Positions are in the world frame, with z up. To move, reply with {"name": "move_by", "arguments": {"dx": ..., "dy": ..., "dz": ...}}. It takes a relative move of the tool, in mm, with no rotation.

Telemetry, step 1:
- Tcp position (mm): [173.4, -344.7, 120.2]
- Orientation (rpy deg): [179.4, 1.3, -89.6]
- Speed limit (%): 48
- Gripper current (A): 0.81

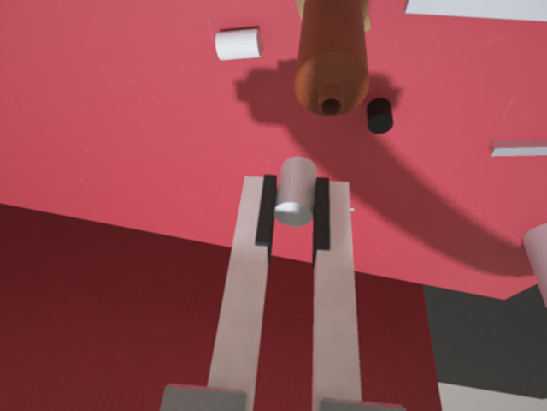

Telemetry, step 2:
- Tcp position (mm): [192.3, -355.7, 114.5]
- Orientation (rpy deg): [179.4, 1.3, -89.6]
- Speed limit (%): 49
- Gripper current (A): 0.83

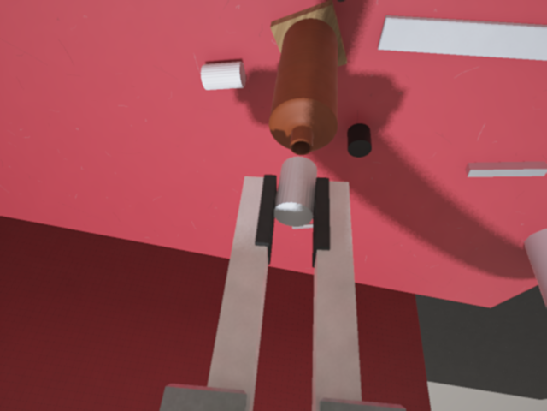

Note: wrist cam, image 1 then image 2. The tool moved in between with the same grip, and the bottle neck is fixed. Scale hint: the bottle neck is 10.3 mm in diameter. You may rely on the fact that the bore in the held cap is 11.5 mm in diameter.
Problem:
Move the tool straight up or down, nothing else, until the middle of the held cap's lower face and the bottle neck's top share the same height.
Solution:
{"name": "move_by", "arguments": {"dx": 0.0, "dy": 0.0, "dz": -10.5}}
